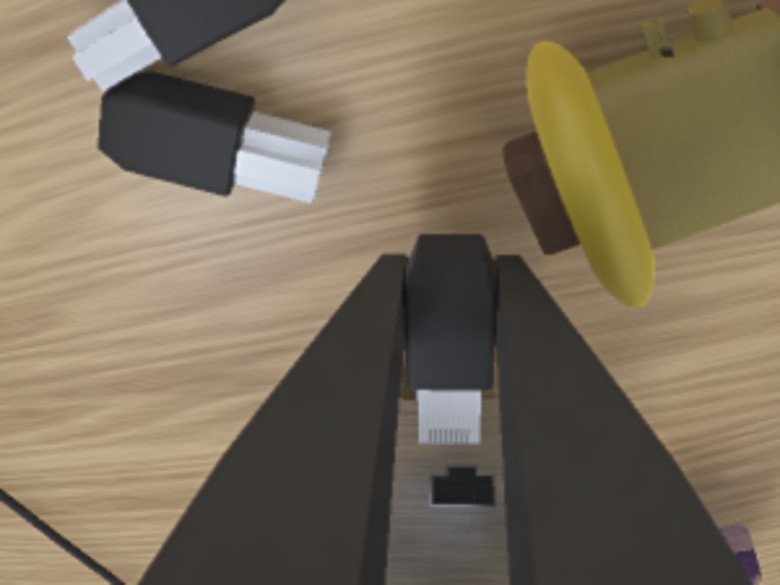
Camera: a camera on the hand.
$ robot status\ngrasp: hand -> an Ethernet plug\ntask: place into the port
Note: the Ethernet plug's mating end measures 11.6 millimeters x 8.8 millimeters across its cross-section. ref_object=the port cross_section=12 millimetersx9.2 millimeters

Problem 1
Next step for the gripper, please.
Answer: Tilt the Ethernet plug's tail end 8.2 degrees to the near side, pivoting on its tip. Shift the Ethernet plug 2.7 mm right and 8.6 mm to the near side. Then slide it straight in.
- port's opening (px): [462, 490]
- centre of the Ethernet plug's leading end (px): [449, 433]
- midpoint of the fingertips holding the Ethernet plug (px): [450, 274]
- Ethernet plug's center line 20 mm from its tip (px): [450, 350]
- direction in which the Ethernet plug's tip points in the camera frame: [-0.02, 0.89, 0.45]
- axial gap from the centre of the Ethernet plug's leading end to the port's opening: 7.4 mm
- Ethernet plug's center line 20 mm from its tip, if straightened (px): [448, 360]
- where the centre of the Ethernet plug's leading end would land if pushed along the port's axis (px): [449, 456]
